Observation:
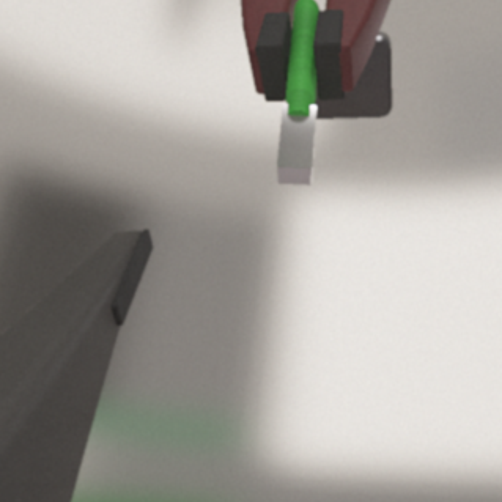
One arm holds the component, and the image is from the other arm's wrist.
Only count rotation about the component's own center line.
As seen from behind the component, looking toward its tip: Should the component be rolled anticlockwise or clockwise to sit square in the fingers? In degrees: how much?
clockwise, 8 degrees
